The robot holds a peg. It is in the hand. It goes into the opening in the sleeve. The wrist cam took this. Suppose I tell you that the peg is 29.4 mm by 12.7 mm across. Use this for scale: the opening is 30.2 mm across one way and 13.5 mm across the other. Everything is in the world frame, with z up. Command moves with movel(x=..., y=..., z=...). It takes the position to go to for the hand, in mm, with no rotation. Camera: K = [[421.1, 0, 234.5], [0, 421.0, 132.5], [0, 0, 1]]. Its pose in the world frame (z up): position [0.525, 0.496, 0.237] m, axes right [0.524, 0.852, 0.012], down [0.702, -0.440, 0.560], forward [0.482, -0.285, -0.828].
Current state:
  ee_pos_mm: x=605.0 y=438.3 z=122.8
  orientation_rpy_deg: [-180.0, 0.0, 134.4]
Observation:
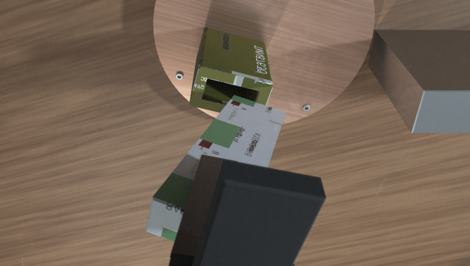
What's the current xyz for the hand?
x=605.0 y=438.3 z=122.8
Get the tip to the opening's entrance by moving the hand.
movel(x=593.5, y=428.8, z=110.8)
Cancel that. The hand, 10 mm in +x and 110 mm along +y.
movel(x=615.0, y=548.3, z=122.8)
